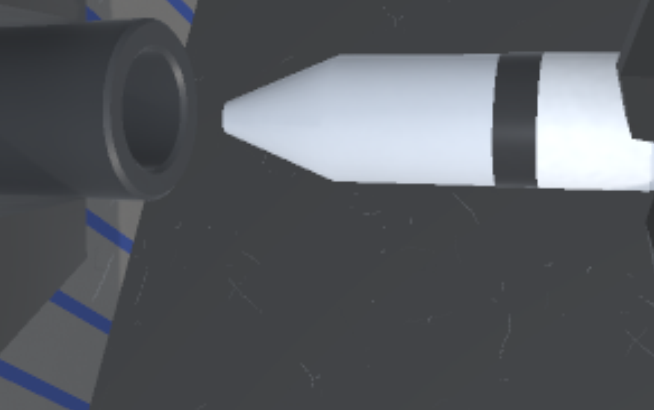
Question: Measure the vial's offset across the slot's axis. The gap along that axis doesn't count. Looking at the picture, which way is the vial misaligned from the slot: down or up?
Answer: Down
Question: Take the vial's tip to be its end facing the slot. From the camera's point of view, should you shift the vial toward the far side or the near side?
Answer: The far side
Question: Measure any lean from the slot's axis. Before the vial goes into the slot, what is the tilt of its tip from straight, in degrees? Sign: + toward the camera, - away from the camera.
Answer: +12°
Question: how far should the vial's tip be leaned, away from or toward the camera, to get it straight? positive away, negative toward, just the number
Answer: +12°
